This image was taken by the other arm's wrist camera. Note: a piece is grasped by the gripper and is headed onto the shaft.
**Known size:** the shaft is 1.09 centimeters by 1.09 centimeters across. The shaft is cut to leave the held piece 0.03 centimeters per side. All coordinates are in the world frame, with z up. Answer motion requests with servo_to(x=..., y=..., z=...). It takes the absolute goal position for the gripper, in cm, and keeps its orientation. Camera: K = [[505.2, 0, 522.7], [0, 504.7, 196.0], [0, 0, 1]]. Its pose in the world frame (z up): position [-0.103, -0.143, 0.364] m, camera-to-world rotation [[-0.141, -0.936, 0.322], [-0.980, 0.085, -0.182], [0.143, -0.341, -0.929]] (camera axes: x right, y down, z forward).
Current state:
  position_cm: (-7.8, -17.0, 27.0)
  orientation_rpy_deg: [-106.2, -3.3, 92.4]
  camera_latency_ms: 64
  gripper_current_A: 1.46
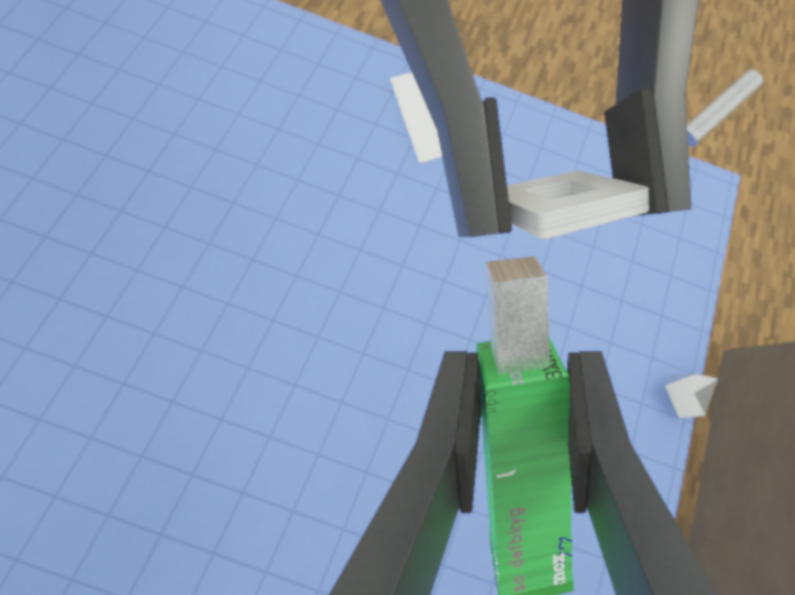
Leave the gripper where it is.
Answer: servo_to(x=-7.8, y=-17.0, z=27.0)
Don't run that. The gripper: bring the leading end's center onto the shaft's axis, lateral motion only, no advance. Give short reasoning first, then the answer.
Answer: Now at (-7.8, -17.0, 27.0)
Move by (0.0, 1.1, 0.0)
x: -7.8 + 0.0 = -7.8
y: -17.0 + 1.1 = -15.9
z: 27.0 + 0.0 = 27.0
So: servo_to(x=-7.8, y=-15.9, z=27.0)
